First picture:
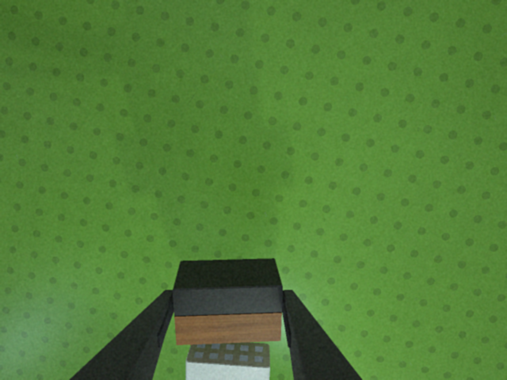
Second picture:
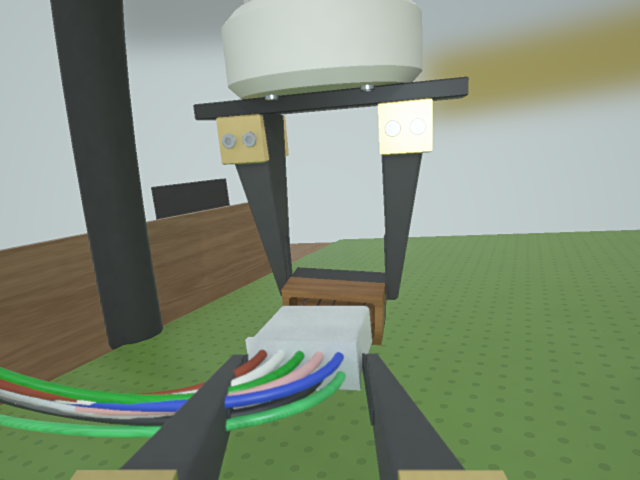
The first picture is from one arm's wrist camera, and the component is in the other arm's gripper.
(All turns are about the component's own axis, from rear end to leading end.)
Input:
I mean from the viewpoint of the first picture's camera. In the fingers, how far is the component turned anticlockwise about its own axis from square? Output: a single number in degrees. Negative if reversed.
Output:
-5

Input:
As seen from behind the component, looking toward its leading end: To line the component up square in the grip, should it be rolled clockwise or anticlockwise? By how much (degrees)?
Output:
clockwise, 5°

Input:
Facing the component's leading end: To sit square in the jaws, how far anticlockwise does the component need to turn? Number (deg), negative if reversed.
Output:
5
